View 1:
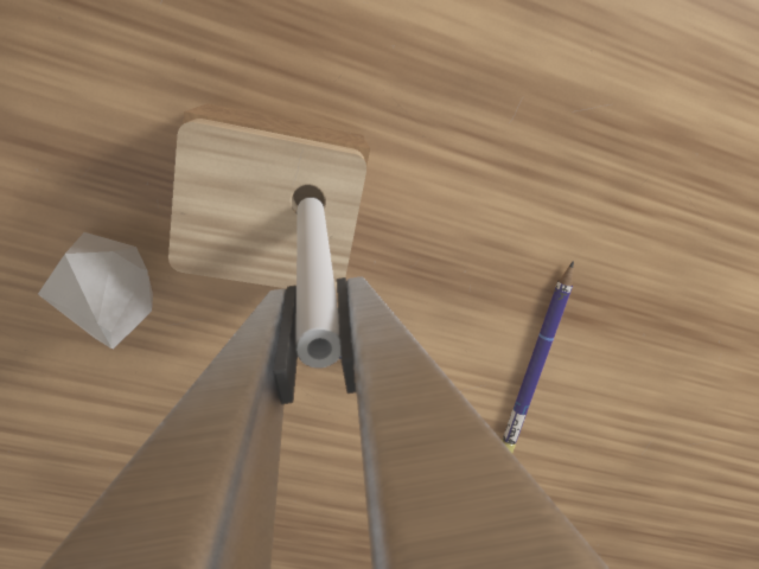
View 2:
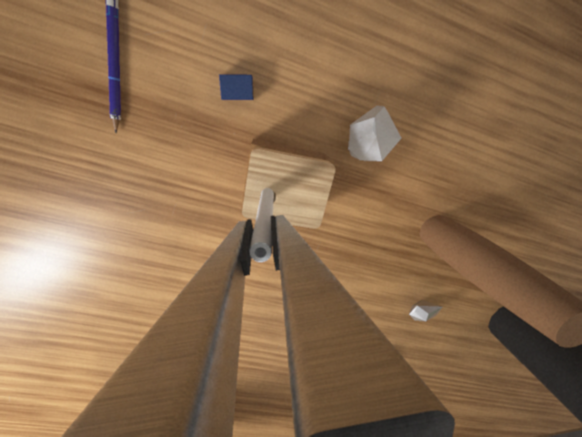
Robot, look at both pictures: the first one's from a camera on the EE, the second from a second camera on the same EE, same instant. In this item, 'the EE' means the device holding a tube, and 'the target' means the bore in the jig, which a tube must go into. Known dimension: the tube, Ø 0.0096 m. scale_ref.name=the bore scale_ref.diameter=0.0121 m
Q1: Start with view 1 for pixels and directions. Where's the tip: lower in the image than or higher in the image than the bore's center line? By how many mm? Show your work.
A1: Tip at (310, 210), bore at (308, 201)
Gap along the axis ≈ 0.4 mm
Pushed straight in, it lands at (310, 210)
Its miss has a component of 8.7 px toward the bottom of the picture
Scale that way ≈ 2.69 px/mm
Offset = 8.7 / 2.69 = 3.2 mm
So: 3.2 mm lower
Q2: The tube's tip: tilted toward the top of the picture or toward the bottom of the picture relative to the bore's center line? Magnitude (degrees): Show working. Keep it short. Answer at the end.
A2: Tip at (310, 210)
50 mm back along its center line: (313, 261)
If it were straight, that would be at (306, 255)
The difference has a component of 6.1 px toward the bottom of the picture
At about 3.35 px/mm, that's 6.1 / 3.35 = 1.8 mm
Its back end leans asin(1.8 / 50) = 2° that way, so its tip points toward the top of the picture
So: 2 degrees up
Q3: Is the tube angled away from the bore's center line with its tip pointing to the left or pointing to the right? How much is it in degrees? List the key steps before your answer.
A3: Tip at (310, 210)
50 mm back along its center line: (313, 261)
If it were straight, that would be at (306, 255)
The difference has a component of 7.0 px to the right
At about 3.57 px/mm, that's 7.0 / 3.57 = 2.0 mm
Its back end leans asin(2.0 / 50) = 2° that way, so its tip points to the left
So: 2 degrees left
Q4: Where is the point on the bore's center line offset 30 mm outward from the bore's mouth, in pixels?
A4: (305, 224)
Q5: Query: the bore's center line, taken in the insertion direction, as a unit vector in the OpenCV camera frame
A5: [-0.09, -0.38, 0.92]
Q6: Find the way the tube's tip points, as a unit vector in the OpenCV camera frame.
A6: [-0.13, -0.41, 0.90]
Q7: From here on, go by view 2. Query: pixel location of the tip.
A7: (267, 193)
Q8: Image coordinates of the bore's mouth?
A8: (268, 197)
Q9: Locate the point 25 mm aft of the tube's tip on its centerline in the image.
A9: (266, 203)
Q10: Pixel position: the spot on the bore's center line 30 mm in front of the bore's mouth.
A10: (269, 211)
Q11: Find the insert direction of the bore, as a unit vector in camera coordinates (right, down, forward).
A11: [-0.09, -0.38, 0.92]
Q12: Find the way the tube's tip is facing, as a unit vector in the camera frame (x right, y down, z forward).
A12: [-0.05, -0.34, 0.94]
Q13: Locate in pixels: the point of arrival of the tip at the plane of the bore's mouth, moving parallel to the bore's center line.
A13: (267, 193)
